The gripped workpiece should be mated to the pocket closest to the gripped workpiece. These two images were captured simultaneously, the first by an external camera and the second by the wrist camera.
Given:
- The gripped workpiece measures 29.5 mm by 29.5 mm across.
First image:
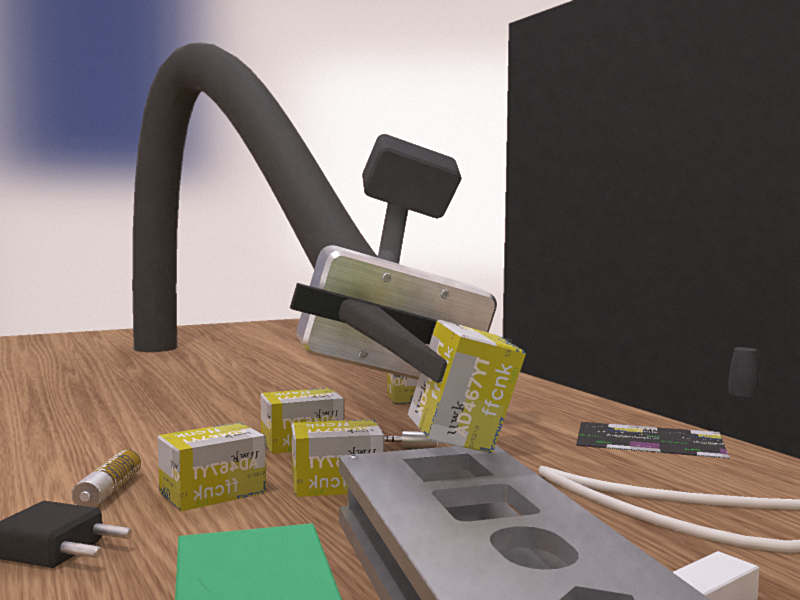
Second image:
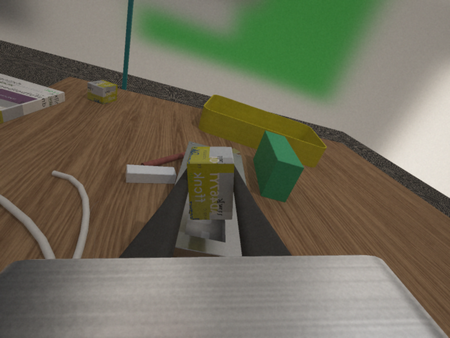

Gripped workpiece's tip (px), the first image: [448, 434]
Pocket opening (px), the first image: [447, 467]
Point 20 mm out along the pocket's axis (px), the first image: [447, 421]
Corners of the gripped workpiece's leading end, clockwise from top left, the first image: [409, 417], [466, 429], [490, 453], [428, 440]
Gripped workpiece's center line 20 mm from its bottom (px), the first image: [462, 390]
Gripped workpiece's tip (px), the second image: [211, 208]
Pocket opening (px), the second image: [206, 223]
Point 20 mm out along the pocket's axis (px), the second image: [213, 204]
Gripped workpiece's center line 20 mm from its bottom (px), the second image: [211, 185]
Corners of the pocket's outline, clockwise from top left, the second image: [189, 206], [225, 214], [225, 242], [184, 234]
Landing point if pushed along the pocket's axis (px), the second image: [207, 221]
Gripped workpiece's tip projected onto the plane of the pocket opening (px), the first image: [448, 468]

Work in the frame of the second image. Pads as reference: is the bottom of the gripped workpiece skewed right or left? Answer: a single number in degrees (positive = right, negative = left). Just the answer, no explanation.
0

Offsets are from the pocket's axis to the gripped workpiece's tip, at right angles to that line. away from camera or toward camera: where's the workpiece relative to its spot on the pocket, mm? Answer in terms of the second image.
away from camera, 1.8 mm

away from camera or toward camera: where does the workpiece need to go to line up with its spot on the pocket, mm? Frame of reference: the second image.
toward camera, 1.8 mm

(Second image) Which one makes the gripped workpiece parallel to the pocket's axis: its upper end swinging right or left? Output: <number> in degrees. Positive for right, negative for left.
17

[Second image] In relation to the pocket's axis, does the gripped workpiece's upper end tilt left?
Yes
